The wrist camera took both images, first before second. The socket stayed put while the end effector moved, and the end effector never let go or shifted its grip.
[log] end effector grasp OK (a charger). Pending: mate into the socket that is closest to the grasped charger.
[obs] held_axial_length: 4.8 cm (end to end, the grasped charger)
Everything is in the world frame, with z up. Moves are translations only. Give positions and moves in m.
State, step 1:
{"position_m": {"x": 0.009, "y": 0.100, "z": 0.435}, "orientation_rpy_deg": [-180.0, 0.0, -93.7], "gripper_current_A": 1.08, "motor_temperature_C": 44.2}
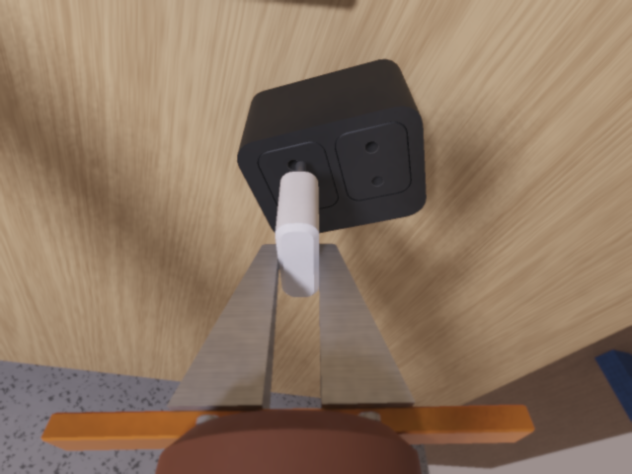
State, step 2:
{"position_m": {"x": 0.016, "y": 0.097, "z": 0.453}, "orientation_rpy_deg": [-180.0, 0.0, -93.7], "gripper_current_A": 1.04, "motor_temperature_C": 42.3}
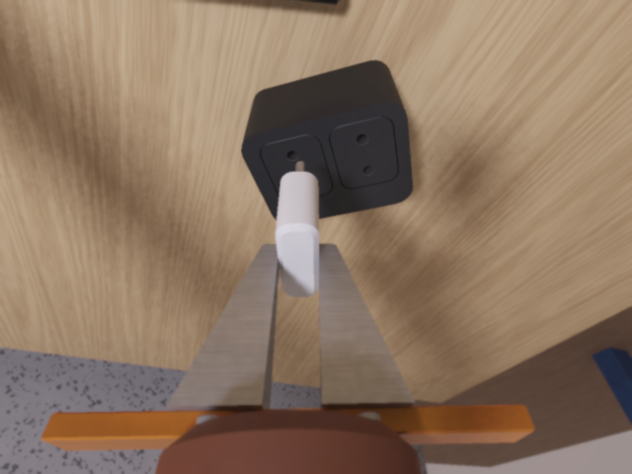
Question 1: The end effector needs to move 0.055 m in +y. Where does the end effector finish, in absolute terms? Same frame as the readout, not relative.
{"x": 0.016, "y": 0.152, "z": 0.453}

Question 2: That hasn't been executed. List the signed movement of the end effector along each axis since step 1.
{"x": 0.007, "y": -0.003, "z": 0.018}
